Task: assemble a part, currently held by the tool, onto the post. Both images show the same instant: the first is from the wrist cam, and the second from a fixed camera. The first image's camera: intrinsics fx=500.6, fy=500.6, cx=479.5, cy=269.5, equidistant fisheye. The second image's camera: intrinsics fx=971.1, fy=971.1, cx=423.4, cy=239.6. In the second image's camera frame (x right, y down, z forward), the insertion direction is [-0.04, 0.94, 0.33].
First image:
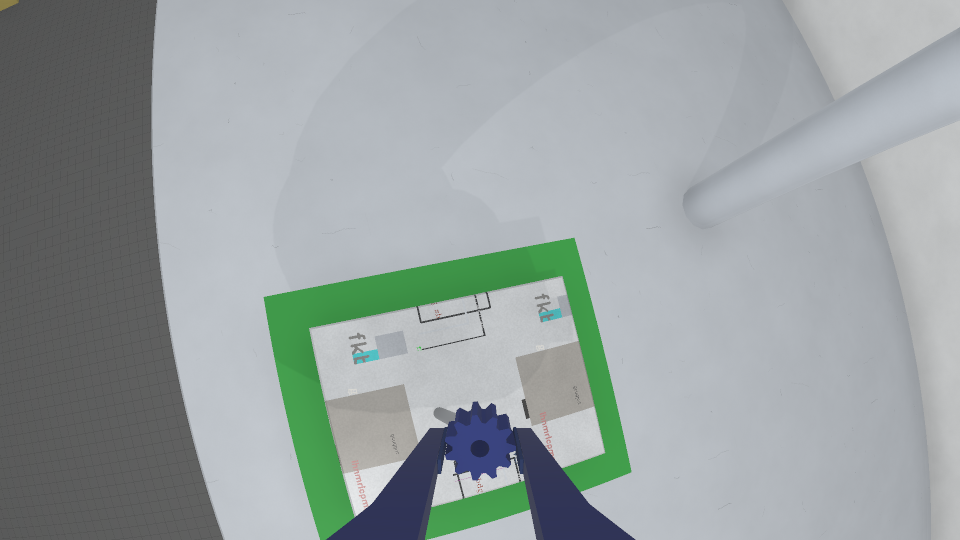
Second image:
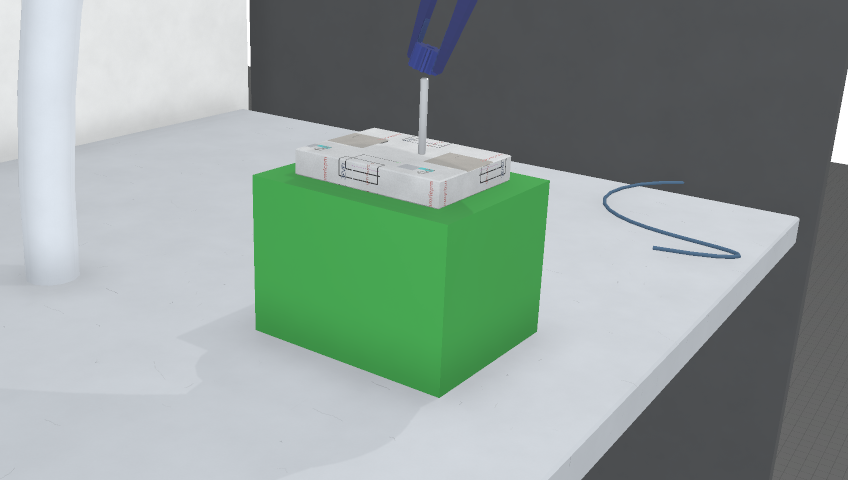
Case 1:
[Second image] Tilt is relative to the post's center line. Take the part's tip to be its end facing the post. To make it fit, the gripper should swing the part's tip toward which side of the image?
Right

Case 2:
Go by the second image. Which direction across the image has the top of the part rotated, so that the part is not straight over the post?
Right

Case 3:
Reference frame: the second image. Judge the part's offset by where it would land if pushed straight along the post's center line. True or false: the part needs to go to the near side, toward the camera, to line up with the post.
True

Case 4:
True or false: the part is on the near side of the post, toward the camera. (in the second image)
False

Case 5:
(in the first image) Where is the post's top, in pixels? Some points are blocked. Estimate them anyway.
(461, 423)

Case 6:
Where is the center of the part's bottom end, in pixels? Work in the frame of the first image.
(479, 432)

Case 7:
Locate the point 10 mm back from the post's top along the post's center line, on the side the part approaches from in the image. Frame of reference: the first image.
(468, 426)

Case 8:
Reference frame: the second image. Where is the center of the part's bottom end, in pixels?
(422, 69)

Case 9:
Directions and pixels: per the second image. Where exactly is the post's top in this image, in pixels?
(424, 78)

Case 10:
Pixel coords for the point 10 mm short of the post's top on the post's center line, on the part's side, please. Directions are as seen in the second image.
(425, 62)

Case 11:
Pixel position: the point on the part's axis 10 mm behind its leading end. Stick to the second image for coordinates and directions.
(428, 55)

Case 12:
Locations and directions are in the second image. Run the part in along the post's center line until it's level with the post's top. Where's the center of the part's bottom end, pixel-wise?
(422, 76)

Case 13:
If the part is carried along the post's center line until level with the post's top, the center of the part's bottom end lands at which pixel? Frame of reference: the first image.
(476, 430)
